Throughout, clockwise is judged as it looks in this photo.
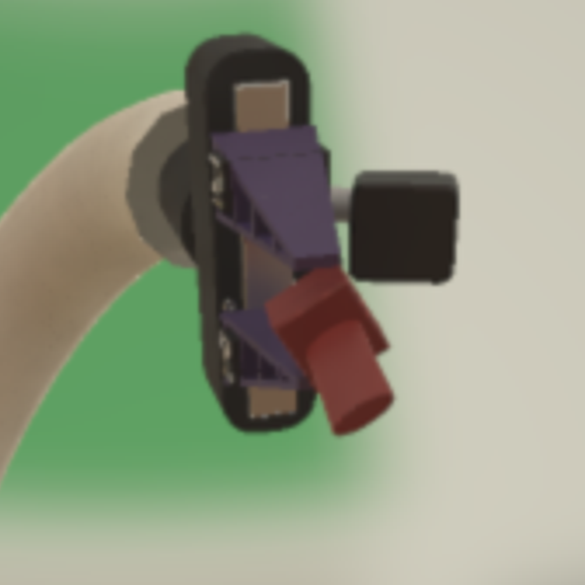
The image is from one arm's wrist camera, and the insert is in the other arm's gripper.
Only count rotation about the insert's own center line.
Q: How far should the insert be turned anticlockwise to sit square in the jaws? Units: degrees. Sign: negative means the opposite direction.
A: -31
